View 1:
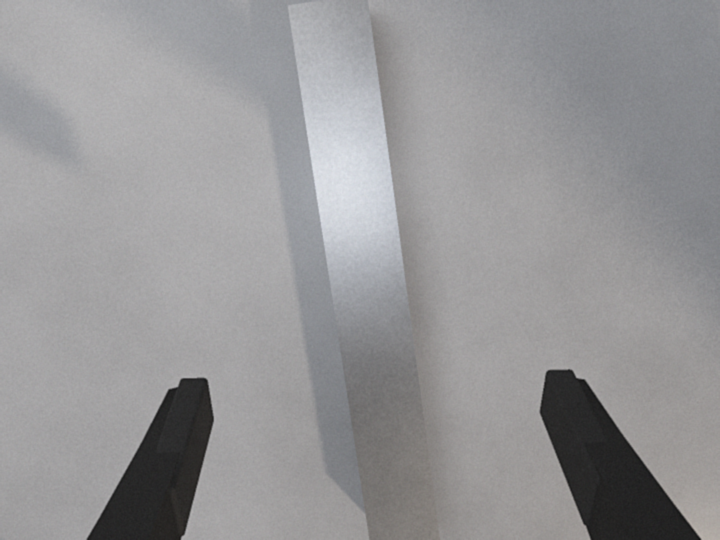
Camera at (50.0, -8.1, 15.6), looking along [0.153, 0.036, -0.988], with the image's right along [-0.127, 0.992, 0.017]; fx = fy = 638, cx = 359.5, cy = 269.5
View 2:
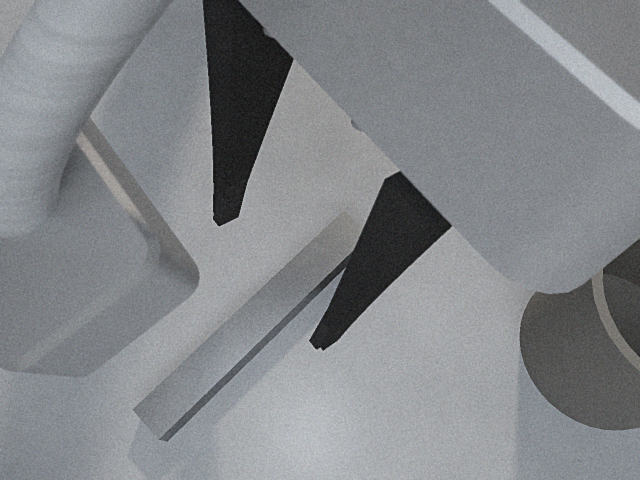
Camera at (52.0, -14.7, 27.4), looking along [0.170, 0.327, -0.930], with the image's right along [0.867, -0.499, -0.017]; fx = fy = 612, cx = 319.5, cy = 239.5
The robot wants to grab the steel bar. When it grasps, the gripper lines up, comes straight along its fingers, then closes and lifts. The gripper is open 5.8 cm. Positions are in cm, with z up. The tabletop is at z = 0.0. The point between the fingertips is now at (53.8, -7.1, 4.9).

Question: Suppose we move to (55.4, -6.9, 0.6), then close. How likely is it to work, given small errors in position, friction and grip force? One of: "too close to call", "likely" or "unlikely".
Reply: likely

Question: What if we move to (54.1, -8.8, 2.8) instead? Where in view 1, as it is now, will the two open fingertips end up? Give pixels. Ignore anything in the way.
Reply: (149, 366) and (429, 359)

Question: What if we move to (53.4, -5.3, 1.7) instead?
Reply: (321, 340) and (579, 335)

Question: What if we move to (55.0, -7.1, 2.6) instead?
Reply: (229, 411) and (501, 405)

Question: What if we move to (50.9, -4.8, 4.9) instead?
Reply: (359, 251) and (699, 244)

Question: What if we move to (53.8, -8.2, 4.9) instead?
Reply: (149, 391) and (480, 383)

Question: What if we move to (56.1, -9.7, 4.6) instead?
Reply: (60, 498) and (377, 489)
